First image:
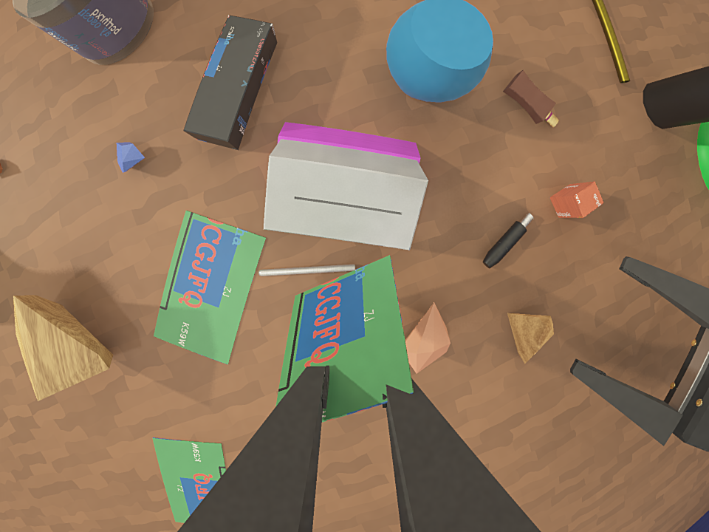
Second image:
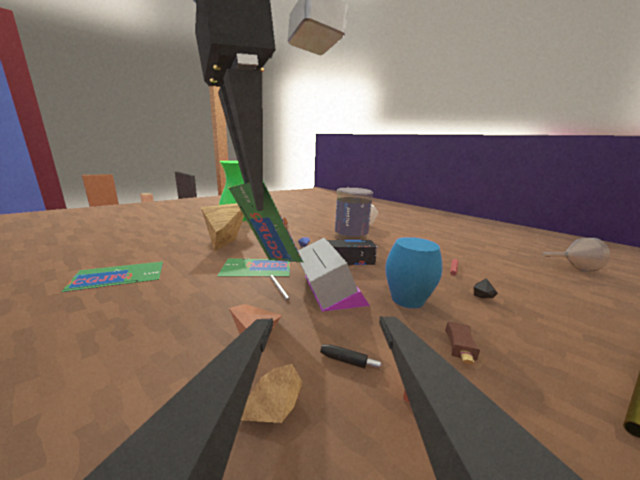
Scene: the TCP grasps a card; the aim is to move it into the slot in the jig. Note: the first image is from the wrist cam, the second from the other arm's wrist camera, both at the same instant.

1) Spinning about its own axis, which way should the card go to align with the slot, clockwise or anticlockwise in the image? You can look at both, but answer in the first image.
It should go clockwise.

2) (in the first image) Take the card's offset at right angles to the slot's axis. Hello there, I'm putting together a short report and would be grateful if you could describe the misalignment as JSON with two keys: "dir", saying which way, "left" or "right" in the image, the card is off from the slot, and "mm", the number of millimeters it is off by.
{"dir": "left", "mm": 3.1}

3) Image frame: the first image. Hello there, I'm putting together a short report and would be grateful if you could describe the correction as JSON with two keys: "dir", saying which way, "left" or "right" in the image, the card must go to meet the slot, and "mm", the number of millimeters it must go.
{"dir": "right", "mm": 3.1}

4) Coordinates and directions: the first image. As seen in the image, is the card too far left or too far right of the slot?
Too far left

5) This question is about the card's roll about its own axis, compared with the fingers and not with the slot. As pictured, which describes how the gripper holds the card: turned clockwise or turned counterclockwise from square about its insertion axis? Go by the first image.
It's held turned counterclockwise from square.

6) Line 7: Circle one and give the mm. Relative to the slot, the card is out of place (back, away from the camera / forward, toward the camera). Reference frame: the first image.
Back, away from the camera, 32.8 mm
